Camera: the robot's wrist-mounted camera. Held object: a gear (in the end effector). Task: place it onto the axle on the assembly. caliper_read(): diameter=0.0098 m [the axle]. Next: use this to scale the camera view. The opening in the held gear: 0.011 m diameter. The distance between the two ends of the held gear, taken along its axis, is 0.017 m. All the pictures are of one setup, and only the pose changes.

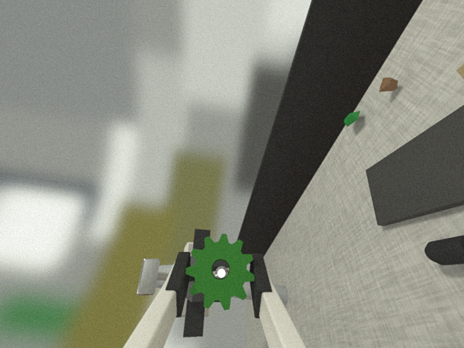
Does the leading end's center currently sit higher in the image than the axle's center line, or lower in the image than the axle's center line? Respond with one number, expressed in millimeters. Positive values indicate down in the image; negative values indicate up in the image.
-1
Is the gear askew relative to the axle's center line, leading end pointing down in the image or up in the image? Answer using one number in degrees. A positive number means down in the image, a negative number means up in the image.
-3
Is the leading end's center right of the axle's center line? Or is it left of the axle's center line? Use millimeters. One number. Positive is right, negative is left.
0

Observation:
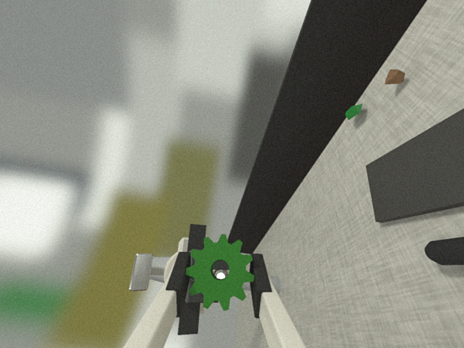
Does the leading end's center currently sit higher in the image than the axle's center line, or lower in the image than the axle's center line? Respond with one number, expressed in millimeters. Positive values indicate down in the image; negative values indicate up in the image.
-5
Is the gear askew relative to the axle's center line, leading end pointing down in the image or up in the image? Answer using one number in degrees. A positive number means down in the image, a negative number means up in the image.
-1
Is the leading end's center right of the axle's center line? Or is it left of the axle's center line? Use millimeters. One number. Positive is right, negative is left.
0
